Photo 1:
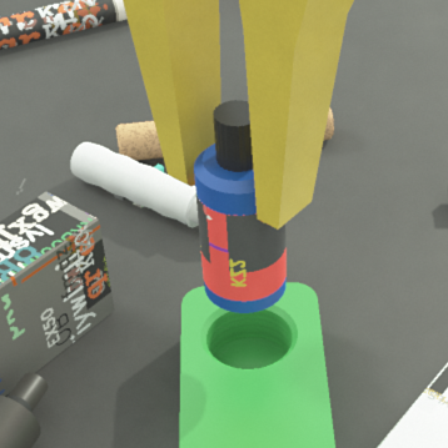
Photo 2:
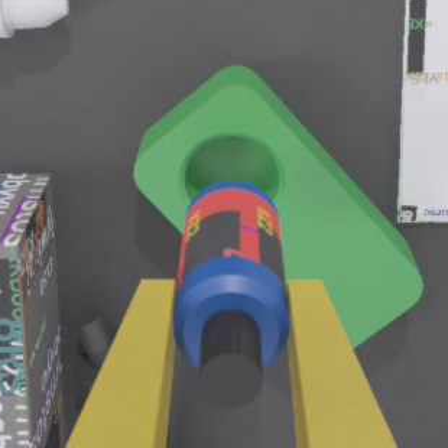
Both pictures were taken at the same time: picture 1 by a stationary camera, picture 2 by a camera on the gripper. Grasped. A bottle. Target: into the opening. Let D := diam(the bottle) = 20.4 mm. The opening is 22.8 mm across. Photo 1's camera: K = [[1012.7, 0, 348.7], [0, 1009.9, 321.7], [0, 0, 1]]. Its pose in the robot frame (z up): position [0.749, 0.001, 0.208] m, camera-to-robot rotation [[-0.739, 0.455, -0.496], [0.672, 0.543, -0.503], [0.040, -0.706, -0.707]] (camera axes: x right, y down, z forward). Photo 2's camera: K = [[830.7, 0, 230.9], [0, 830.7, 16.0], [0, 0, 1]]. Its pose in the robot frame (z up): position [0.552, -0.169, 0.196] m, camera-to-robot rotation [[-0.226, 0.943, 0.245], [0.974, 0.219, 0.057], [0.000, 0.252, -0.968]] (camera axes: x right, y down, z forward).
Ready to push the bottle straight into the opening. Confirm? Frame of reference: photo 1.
Yes. It's lined up and straight, so push it straight in.
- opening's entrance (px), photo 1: (249, 333)
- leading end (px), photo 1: (245, 290)
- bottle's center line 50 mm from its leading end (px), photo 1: (237, 122)
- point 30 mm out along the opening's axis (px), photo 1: (245, 248)
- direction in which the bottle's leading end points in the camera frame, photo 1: [-0.04, 0.71, 0.71]
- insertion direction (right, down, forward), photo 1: [-0.04, 0.71, 0.71]
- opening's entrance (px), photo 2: (232, 182)
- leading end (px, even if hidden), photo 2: (232, 219)
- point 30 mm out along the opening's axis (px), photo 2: (232, 248)
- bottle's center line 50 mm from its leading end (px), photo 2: (230, 371)
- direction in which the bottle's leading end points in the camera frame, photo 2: [0.01, -0.25, 0.97]
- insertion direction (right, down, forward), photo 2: [0.00, -0.25, 0.97]
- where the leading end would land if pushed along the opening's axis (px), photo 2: (232, 185)
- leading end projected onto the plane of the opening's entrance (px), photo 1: (247, 335)
